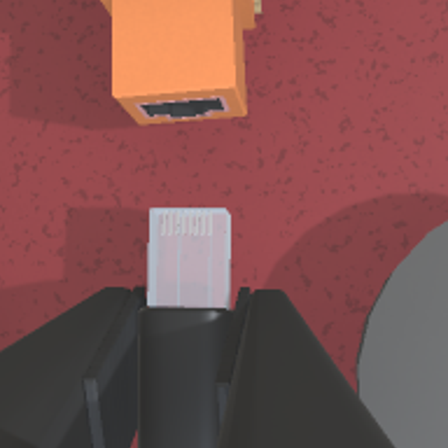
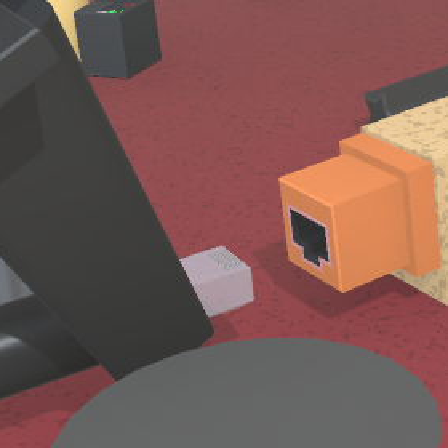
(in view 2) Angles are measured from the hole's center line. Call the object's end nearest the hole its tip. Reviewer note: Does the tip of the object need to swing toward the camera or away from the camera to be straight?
The tip needs to swing 3° away from the camera.
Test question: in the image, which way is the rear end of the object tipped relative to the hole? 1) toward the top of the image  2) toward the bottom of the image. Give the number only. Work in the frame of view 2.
1
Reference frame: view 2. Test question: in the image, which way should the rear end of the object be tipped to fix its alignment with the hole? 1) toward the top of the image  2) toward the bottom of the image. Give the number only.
2
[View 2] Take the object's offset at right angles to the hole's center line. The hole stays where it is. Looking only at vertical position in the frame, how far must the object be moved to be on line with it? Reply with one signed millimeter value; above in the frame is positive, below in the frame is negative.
+1.7 mm
